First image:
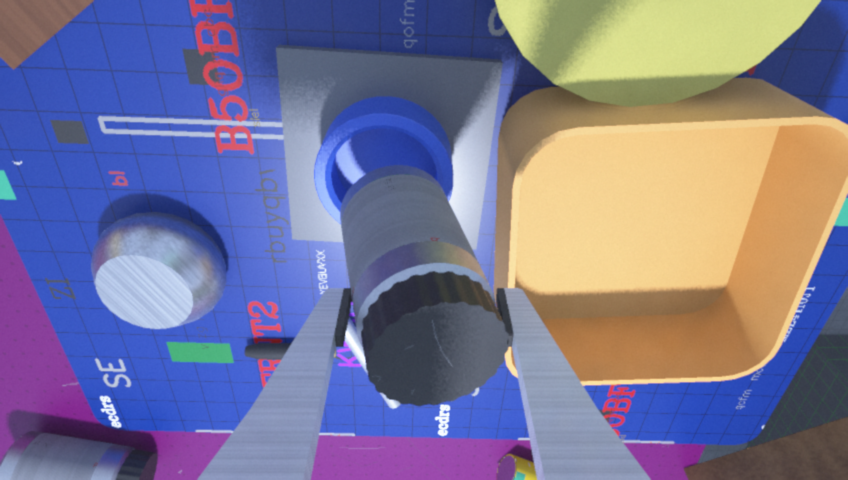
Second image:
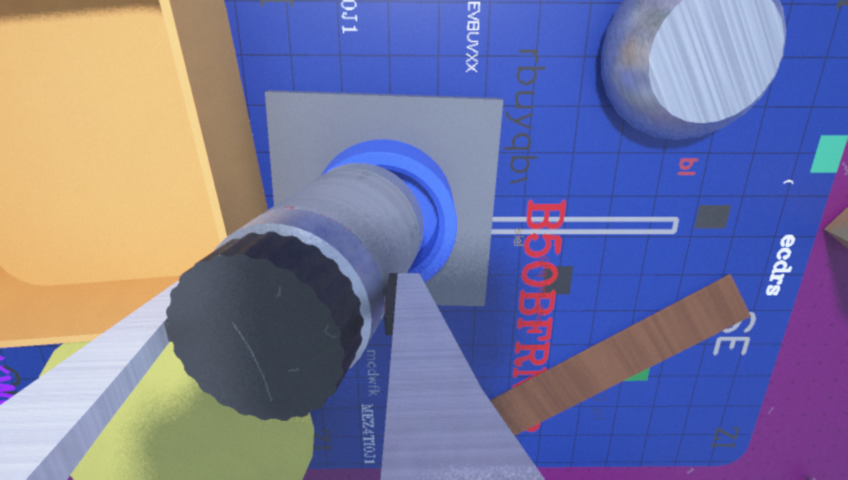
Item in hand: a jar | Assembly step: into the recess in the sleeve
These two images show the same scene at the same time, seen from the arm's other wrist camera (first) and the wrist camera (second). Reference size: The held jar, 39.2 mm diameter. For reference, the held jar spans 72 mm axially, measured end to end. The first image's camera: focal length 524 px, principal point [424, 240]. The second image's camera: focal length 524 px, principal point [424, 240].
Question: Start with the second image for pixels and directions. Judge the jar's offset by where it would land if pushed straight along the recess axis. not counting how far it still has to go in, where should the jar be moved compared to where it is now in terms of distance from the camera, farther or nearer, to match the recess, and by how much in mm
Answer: farther, 5 mm

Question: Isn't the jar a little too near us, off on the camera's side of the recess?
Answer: Yes

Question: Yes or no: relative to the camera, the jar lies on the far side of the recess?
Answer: No

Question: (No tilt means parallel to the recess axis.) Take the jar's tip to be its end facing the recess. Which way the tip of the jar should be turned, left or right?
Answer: It should be turned to the left.

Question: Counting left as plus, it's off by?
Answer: 5 mm
